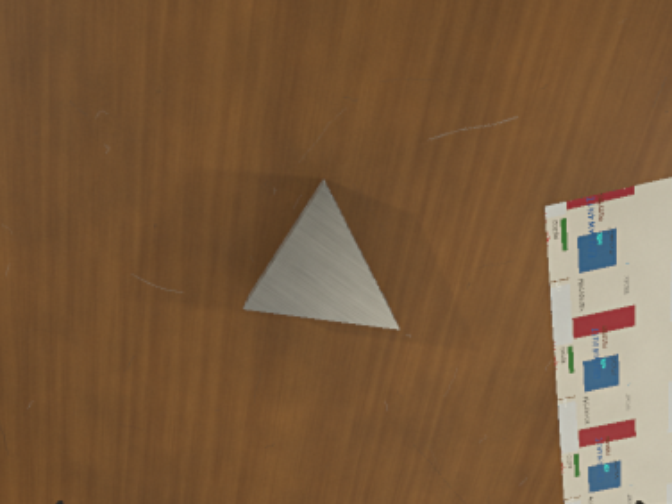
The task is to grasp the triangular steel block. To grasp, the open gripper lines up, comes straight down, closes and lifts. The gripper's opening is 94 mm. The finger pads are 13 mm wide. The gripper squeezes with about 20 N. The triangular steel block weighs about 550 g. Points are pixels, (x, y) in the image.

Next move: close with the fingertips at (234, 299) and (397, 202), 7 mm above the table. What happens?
It's held firmly, and lifts cleanly.
